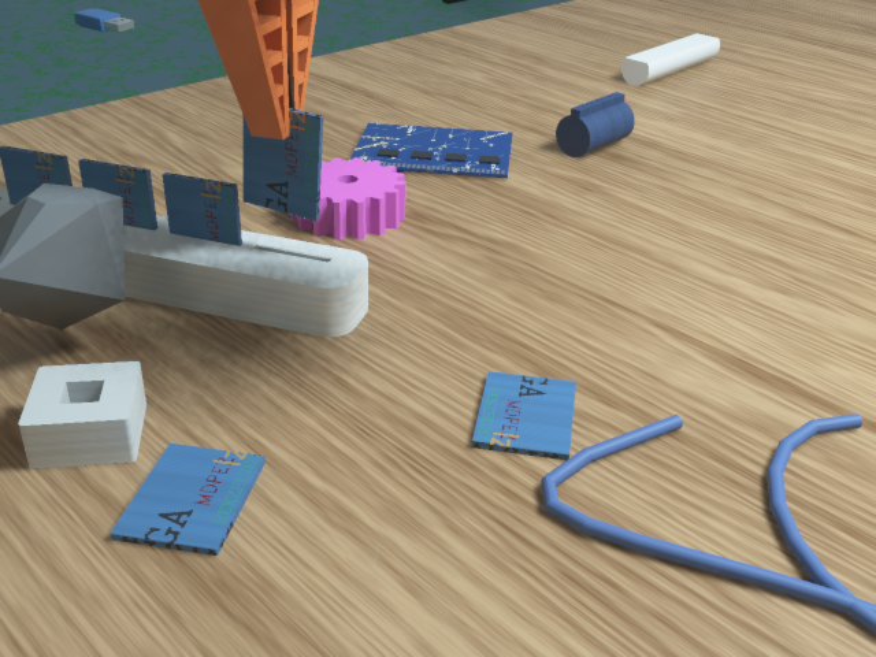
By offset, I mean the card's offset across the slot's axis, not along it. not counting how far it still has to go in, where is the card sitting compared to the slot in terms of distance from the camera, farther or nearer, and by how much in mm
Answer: farther, 3.4 mm
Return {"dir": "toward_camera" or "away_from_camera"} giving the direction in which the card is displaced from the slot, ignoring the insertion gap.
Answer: {"dir": "away_from_camera"}
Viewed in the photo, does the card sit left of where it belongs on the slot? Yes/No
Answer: Yes
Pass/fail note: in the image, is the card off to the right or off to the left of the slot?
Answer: Off to the left
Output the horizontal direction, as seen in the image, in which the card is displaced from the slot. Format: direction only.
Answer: left
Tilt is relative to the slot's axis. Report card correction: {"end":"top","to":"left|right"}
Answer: {"end":"top","to":"left"}
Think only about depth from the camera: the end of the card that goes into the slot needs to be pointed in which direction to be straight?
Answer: Toward the camera
